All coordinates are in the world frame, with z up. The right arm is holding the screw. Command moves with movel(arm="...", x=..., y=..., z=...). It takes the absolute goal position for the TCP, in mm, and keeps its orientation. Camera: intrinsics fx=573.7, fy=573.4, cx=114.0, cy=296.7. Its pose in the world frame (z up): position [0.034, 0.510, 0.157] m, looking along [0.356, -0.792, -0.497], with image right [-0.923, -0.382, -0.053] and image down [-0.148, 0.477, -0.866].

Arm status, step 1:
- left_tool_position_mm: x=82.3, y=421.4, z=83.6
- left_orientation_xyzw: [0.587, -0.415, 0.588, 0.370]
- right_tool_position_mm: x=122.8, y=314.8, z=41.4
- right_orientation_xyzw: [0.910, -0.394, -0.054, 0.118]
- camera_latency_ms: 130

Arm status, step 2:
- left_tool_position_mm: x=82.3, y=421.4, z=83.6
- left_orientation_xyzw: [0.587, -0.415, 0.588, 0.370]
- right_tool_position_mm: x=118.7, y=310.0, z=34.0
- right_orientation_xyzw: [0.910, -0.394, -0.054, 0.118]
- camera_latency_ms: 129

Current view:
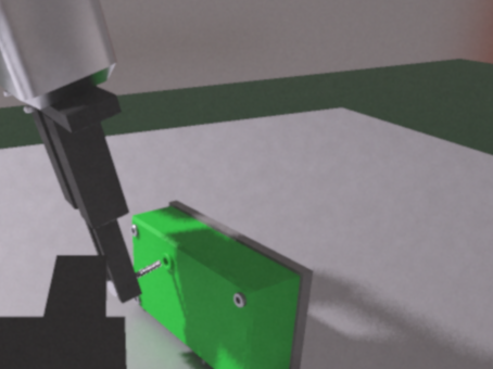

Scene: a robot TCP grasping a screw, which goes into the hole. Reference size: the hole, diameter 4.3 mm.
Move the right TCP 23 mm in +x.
movel(arm="right", x=141.7, y=310.0, z=34.0)

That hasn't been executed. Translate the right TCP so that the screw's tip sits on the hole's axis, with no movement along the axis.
movel(arm="right", x=118.7, y=310.0, z=33.5)

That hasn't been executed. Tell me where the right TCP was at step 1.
x=122.8, y=314.8, z=41.4
